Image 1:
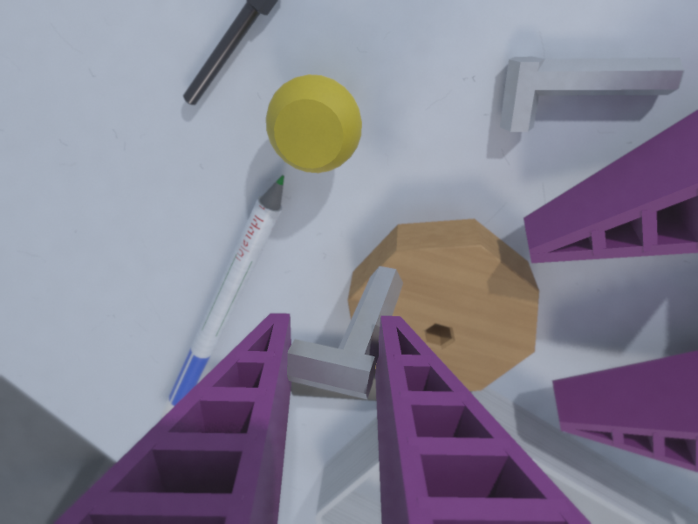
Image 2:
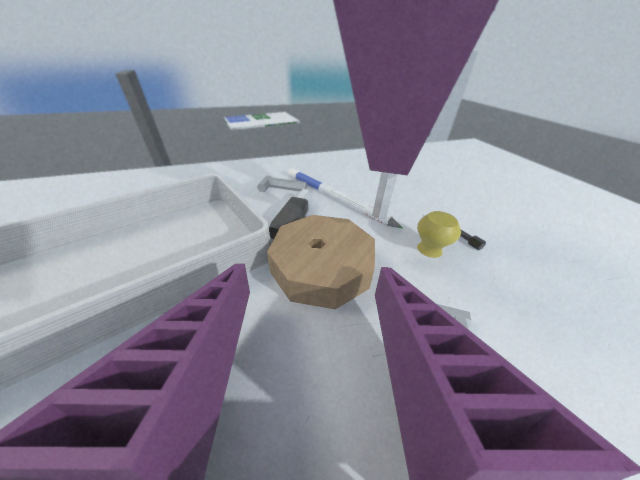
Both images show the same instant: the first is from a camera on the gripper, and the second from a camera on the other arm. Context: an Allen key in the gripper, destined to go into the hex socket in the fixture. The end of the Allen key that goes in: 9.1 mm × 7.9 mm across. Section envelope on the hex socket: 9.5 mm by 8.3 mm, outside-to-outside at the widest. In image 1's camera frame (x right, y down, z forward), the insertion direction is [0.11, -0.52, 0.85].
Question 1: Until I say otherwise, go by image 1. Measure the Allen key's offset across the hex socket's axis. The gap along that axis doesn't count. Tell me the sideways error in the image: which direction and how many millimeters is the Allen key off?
Left, 14.8 mm
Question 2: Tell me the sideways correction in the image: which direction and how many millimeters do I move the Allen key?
Right, 14.8 mm
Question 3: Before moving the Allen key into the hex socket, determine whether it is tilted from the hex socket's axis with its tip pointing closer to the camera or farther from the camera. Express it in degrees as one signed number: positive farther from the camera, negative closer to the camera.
1.3
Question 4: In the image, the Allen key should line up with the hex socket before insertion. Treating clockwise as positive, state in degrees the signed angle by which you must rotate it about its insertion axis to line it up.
+12.5°
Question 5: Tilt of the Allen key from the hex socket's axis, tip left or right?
right
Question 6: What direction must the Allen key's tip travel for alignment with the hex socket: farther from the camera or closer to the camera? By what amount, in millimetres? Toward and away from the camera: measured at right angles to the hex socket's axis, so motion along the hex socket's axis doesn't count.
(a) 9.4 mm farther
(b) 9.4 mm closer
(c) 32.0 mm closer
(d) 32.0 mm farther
d
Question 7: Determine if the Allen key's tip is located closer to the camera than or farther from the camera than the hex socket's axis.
closer
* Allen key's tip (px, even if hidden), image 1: x=387, y=278
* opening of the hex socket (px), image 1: x=438, y=336
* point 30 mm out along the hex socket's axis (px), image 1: x=443, y=408
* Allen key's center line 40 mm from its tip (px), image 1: x=346, y=382
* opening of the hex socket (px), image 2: x=317, y=242
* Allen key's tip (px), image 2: x=379, y=216
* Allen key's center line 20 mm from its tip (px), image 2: x=387, y=181
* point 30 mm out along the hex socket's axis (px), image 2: x=317, y=196
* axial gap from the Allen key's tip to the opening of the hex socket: 14.4 mm
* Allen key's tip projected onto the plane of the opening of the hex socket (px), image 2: x=375, y=236
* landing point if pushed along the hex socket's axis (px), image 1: x=389, y=252
